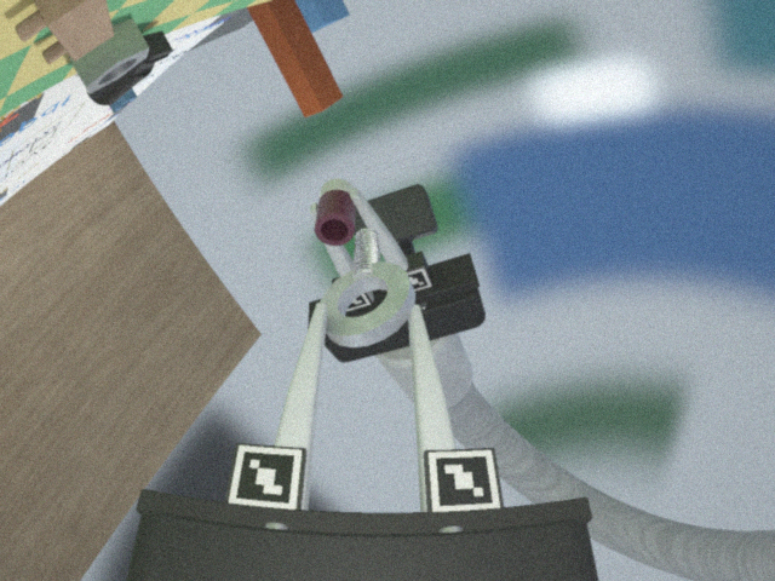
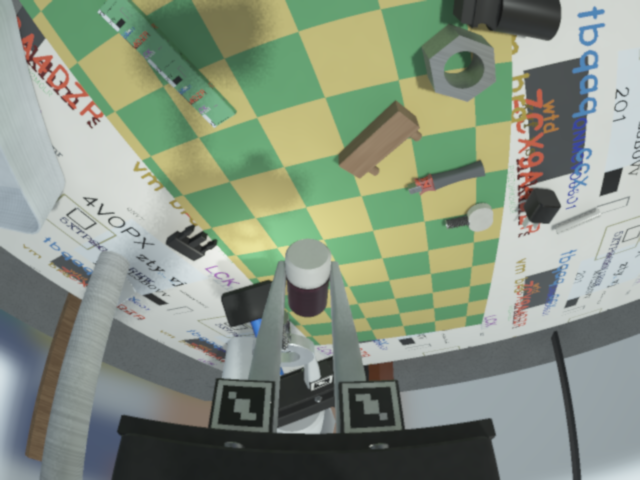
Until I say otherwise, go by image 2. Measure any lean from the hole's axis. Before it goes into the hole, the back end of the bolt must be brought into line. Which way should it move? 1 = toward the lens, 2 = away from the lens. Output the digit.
1
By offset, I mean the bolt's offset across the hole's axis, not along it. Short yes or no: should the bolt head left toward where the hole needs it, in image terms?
No
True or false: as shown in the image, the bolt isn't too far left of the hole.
False
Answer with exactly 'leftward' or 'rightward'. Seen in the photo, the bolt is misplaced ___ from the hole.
leftward
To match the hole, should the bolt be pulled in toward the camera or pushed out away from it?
Pushed out
